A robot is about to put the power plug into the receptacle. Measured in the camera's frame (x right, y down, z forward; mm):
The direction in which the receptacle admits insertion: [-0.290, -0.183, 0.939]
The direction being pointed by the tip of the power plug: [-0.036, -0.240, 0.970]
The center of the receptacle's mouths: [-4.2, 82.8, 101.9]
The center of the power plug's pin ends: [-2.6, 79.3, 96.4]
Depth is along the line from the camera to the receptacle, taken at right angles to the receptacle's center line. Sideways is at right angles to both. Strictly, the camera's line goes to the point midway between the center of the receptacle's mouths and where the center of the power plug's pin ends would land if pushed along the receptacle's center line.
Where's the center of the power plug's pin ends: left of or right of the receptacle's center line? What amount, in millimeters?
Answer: Right, 1 mm
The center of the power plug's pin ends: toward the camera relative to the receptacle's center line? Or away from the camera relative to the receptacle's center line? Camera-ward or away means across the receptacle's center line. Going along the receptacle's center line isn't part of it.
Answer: Toward
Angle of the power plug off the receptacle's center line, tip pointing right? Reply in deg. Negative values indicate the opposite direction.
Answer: 15
